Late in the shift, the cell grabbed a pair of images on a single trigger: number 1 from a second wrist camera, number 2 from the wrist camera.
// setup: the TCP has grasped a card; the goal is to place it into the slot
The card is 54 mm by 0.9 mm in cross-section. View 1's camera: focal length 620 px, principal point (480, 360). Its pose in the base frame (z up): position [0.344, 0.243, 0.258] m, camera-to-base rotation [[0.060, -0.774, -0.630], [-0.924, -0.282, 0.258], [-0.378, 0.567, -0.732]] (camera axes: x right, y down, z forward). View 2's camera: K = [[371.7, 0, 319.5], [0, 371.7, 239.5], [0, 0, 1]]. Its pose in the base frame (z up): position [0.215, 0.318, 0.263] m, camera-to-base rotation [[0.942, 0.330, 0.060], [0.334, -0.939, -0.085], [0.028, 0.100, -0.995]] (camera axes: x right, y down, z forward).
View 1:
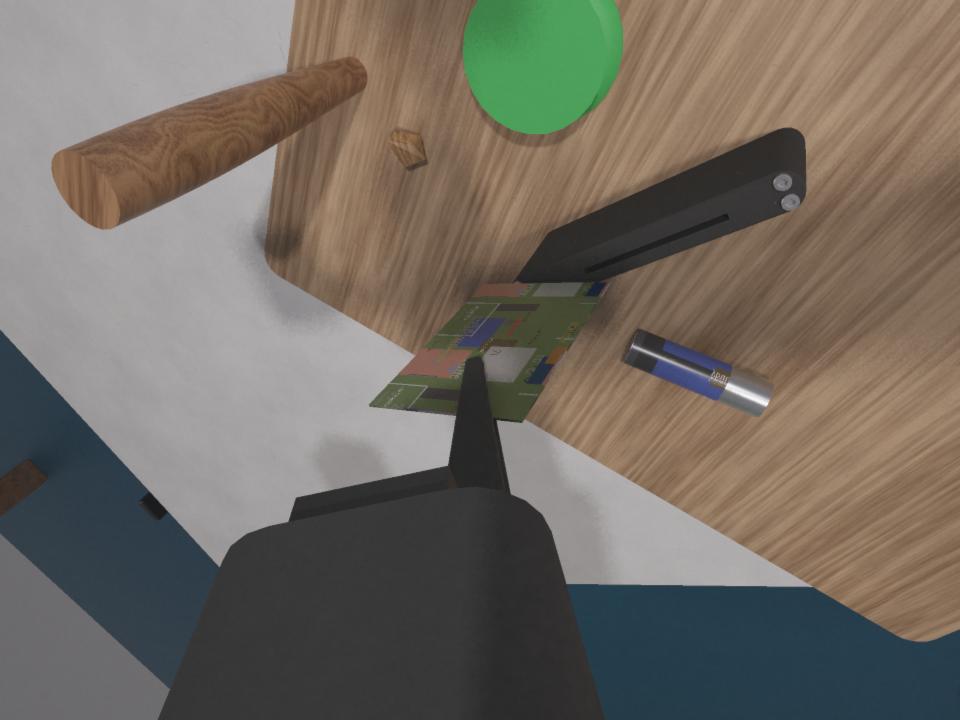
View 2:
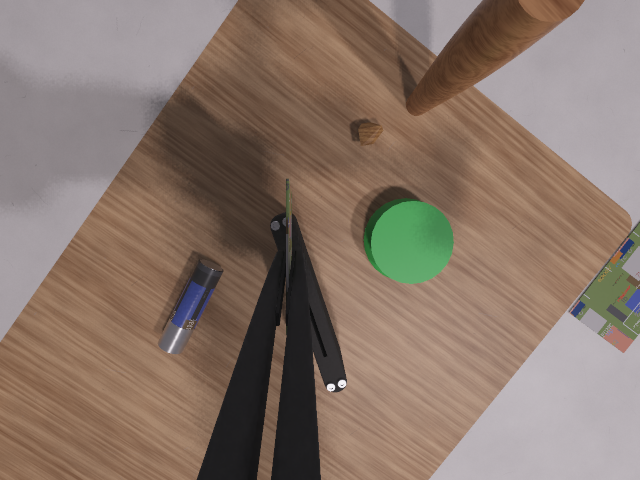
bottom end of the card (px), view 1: (544, 283)
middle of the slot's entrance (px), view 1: (651, 246)
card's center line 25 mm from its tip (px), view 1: (519, 314)
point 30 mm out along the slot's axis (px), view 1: (635, 285)
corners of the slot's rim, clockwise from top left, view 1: (583, 269), (726, 213), (729, 219), (586, 274)
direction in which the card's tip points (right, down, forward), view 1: [0.44, -0.54, 0.72]
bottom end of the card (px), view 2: (291, 243)
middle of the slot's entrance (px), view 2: (311, 314)
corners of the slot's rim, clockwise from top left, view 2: (294, 271), (298, 270), (327, 356), (323, 357)
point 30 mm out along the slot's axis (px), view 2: (311, 331)
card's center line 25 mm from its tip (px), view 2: (290, 246)
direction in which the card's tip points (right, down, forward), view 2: [-0.06, -0.04, 1.00]
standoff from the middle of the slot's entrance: 3.3 mm
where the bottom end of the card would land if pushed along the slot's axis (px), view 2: (291, 243)
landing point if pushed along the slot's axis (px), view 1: (546, 279)
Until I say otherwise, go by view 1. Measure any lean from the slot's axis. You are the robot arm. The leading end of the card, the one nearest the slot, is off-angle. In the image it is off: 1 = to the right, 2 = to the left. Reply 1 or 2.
1
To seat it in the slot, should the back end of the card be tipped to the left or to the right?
right
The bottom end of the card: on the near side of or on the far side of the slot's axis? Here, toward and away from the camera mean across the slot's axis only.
far side
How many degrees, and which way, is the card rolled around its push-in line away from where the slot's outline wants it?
19° clockwise.
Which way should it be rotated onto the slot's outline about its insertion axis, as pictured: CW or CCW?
CCW
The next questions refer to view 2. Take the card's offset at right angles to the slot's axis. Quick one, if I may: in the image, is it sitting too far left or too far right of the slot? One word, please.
left
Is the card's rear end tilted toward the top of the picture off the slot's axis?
yes
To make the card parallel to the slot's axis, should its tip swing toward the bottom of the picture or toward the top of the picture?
up
